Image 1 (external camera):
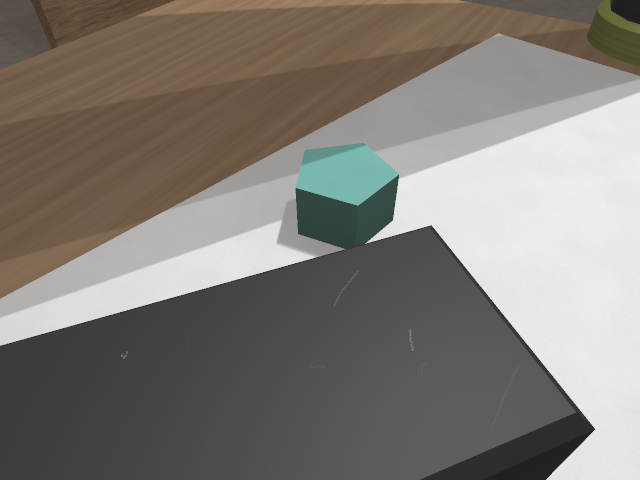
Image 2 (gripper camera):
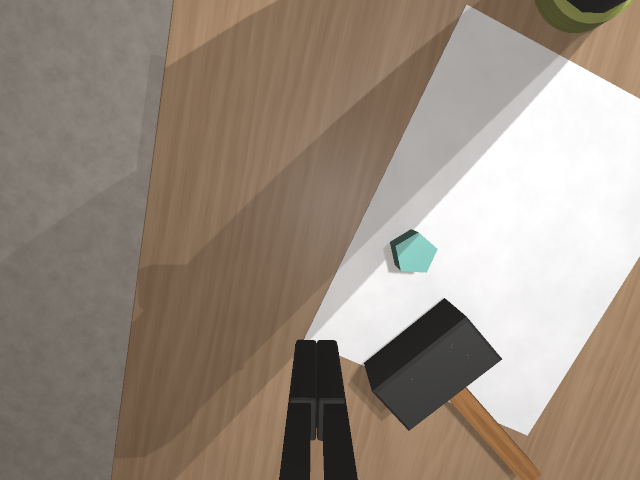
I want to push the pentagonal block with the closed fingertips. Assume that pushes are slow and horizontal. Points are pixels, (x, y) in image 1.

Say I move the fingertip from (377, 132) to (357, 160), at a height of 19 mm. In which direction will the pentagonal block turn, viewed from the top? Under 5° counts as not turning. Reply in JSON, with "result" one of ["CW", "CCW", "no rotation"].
{"result": "no rotation"}
